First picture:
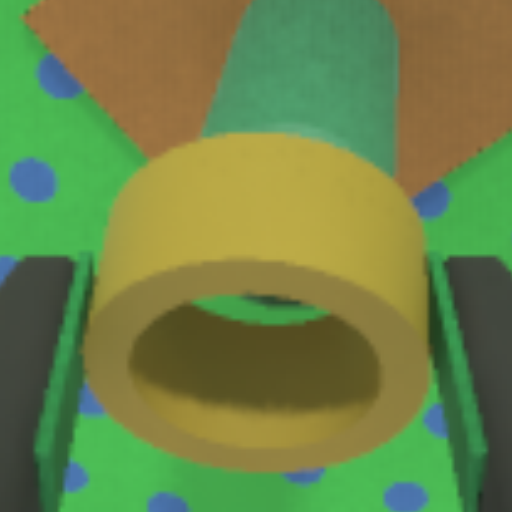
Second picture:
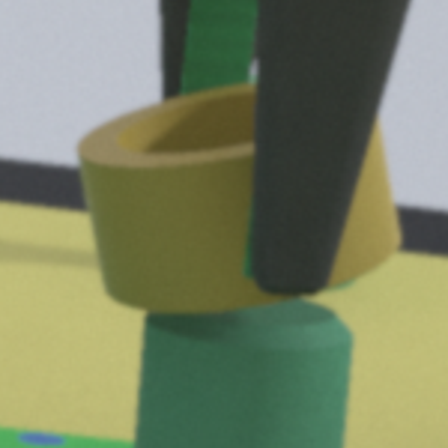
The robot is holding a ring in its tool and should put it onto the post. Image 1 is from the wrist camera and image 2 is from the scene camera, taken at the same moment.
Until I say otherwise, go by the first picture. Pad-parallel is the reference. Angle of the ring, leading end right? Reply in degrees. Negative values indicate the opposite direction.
+3.7
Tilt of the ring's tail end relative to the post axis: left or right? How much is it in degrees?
Right, 4.8°
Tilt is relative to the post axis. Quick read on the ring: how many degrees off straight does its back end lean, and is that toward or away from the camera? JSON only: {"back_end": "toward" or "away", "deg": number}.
{"back_end": "away", "deg": 15.1}
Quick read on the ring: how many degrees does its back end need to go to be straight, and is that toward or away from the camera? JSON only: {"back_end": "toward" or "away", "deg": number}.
{"back_end": "toward", "deg": 15.1}
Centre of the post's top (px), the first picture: [283, 229]
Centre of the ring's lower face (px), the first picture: [265, 249]
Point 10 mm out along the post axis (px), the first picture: [273, 282]
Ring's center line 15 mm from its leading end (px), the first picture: [255, 370]
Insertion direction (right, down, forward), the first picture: [0.11, -0.38, 0.92]
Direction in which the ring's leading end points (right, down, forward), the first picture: [0.06, -0.61, 0.79]
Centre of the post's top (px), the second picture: [249, 307]
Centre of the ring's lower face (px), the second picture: [251, 264]
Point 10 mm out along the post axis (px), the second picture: [257, 213]
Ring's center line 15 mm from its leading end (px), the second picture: [226, 128]
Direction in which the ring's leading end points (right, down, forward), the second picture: [0.21, 0.95, 0.22]
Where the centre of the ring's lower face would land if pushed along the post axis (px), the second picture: [247, 304]
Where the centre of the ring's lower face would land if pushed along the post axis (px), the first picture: [270, 227]
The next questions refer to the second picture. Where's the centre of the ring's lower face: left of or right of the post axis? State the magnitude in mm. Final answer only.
Left, 0.3 mm
